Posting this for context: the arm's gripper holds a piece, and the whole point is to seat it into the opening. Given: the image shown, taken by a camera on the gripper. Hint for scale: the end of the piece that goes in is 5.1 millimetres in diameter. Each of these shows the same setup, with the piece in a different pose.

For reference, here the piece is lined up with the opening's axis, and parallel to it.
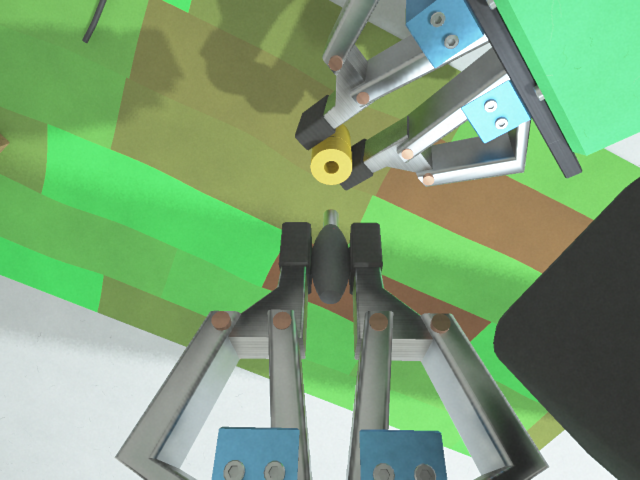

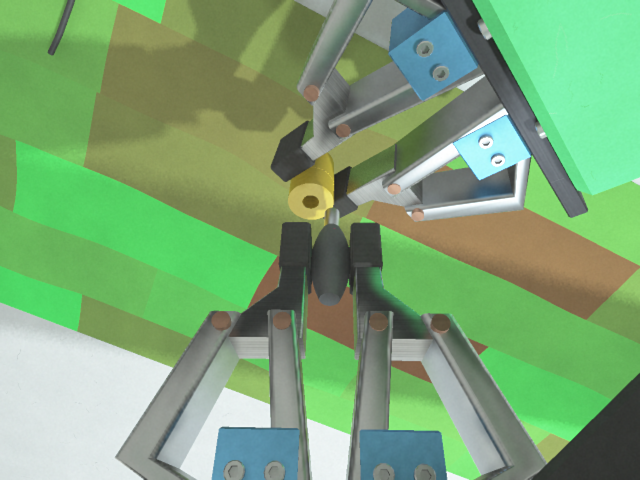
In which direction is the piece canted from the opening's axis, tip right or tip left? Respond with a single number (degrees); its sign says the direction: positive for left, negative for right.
0
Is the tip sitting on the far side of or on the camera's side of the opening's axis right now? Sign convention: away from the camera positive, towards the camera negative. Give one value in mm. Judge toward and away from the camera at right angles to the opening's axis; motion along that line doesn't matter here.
-2
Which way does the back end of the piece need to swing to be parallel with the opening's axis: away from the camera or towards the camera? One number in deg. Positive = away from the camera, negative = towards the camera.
-1
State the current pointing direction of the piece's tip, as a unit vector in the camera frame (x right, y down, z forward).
[0.04, -0.70, 0.72]

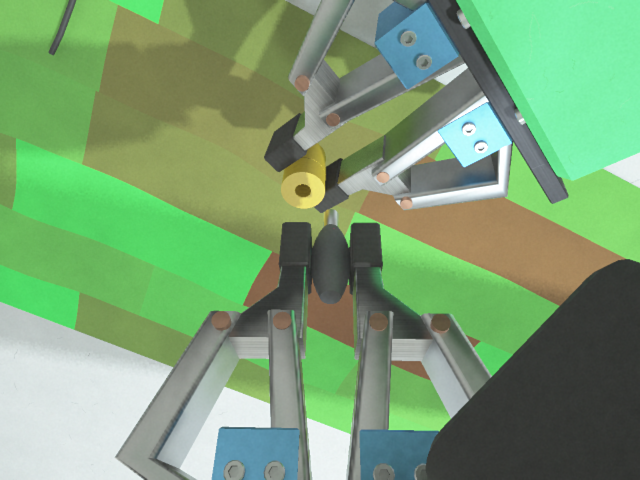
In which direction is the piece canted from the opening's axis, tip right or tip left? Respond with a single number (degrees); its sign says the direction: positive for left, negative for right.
0
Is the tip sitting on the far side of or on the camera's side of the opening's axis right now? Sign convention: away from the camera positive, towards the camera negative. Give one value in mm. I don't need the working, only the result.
-2
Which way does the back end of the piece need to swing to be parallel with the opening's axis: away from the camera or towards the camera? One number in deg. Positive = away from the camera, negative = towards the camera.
0
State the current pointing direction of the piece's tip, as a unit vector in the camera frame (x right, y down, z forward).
[0.02, -0.66, 0.75]

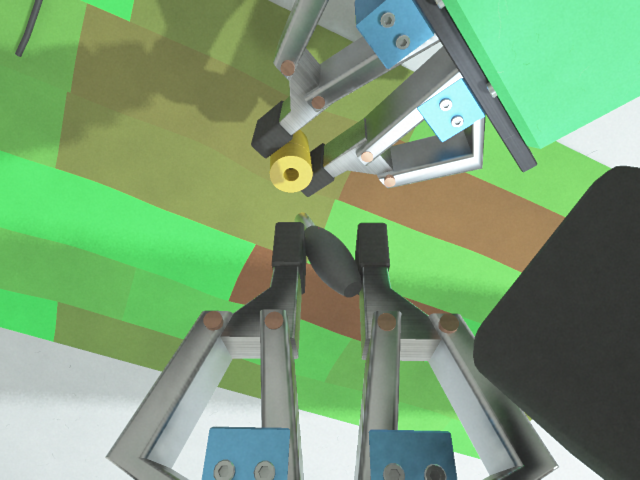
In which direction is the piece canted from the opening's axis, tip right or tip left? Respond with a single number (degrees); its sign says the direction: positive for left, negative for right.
20
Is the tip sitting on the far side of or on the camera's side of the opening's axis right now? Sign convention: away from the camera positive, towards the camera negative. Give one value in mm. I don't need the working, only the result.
1
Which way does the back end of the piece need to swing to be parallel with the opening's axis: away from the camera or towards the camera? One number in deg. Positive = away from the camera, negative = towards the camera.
1
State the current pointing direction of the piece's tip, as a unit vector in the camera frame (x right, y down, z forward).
[-0.42, -0.57, 0.70]

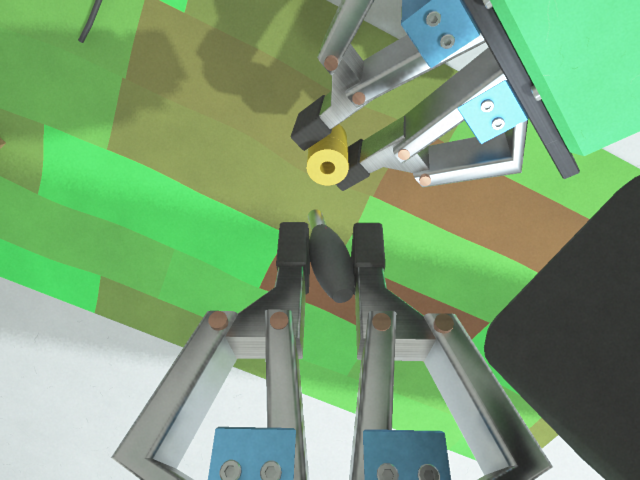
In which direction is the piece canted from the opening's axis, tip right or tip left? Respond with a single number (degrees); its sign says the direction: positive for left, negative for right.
14
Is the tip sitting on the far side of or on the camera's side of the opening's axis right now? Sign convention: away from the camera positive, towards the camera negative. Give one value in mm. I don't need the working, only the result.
0
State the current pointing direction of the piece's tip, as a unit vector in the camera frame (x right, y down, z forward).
[-0.22, -0.65, 0.73]

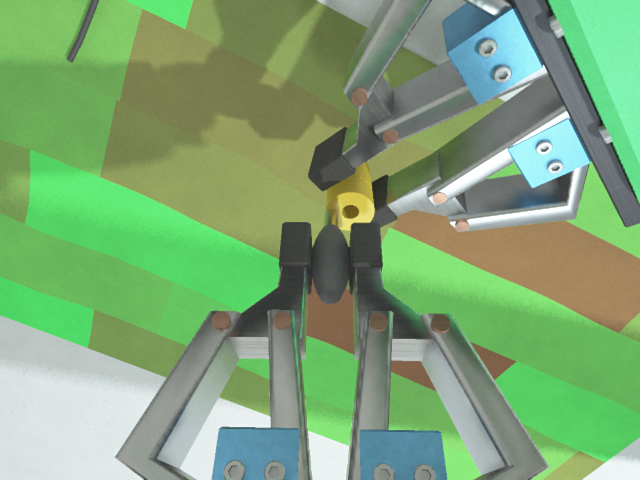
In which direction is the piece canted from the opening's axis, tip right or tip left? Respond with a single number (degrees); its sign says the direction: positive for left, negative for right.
0
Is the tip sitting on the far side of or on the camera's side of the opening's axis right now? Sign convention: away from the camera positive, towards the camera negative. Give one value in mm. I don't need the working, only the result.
1
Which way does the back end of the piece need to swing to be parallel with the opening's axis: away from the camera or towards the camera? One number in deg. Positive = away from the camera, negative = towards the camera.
0
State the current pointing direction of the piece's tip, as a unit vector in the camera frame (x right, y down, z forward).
[0.03, -0.66, 0.75]

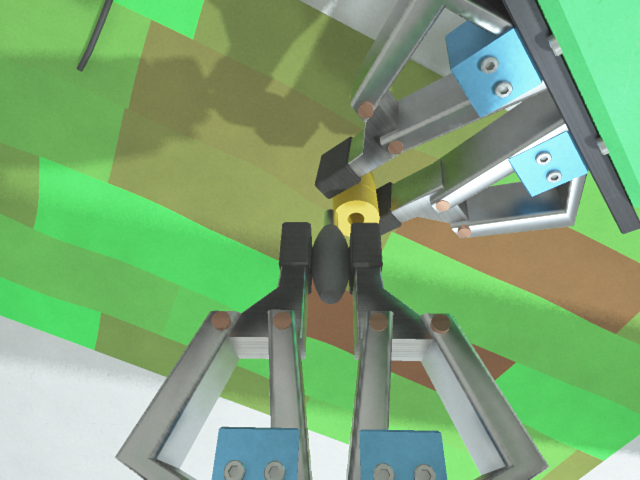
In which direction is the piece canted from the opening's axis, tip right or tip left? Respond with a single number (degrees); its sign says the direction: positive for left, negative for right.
0
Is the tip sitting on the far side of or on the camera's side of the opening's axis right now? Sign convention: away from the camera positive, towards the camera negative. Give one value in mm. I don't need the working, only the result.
-4
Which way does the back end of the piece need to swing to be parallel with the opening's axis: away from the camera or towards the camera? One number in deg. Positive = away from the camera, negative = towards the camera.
0
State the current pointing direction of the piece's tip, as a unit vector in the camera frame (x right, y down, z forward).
[0.02, -0.66, 0.75]

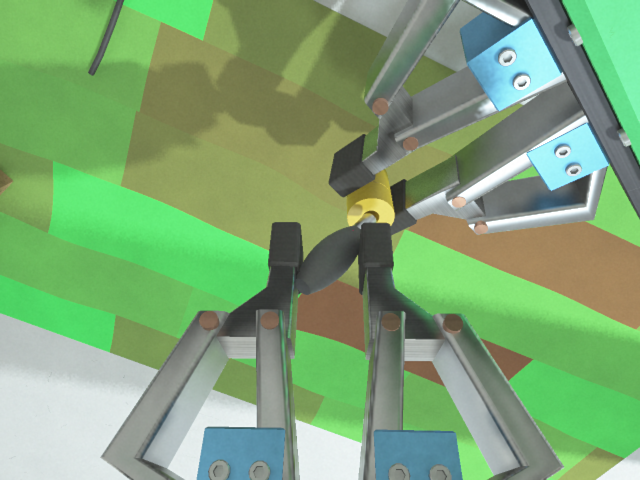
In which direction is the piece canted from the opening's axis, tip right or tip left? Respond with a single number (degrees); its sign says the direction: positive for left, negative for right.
-35
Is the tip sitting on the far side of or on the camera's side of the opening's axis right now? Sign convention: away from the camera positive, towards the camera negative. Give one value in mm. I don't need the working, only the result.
-3
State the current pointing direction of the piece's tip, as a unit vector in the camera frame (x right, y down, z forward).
[0.59, -0.55, 0.59]
